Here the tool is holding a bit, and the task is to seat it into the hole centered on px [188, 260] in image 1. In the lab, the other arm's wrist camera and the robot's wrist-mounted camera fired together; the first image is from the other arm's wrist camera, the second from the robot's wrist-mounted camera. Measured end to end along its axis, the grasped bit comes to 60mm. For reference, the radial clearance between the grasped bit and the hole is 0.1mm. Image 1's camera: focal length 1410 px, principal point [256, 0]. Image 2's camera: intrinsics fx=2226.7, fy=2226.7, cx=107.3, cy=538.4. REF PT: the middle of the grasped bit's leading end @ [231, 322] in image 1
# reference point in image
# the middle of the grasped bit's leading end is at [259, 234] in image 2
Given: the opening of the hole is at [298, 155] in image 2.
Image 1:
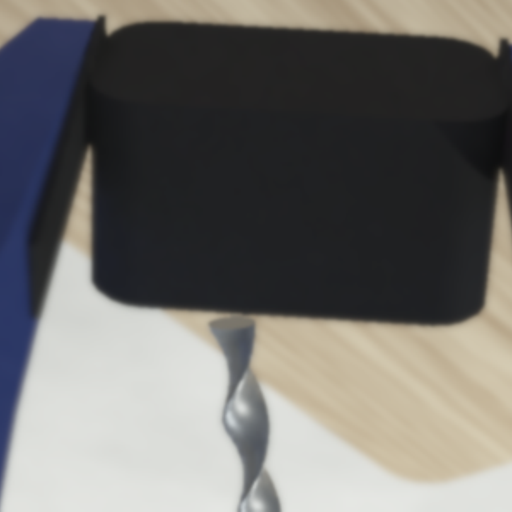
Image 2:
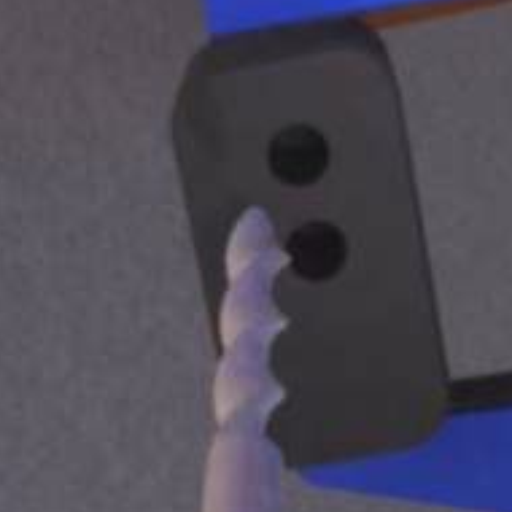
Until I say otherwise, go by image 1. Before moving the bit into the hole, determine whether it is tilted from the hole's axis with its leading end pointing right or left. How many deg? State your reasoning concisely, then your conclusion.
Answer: Leading end at [231, 322]
10 mm back along its center line: [246, 424]
If it were straight, that would be at [227, 427]
The difference has a component of 18.9 px right
At about 12.22 px/mm, that's 18.9 / 12.22 = 1.5 mm
Its back end leans asin(1.5 / 10) = 9° that way, so its leading end points left
So: Left, 9°
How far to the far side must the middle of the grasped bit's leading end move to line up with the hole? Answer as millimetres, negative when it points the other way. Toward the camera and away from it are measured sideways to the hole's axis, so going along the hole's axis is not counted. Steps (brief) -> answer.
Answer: Leading end at [231, 322], hole at [188, 260]
Gap along the axis ≈ 7.2 mm
Pushed straight in, it lands at [234, 242]
Its miss has a component of 19.9 px to the far side
Scale that way ≈ 6.69 px/mm
Offset = 19.9 / 6.69 = 3.0 mm
So: -3.0
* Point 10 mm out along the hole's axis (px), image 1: [185, 373]
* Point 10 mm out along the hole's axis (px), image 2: [298, 183]
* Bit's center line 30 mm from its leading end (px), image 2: [246, 439]
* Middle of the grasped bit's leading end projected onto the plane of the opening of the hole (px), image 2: [261, 212]
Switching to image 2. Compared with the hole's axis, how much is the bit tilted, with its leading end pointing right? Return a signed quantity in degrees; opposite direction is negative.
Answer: 0
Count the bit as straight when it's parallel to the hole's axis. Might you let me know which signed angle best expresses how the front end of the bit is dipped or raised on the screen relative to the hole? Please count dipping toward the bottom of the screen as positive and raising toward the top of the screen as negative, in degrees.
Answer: -9°
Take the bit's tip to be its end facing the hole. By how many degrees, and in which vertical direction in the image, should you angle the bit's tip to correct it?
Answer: 9° down
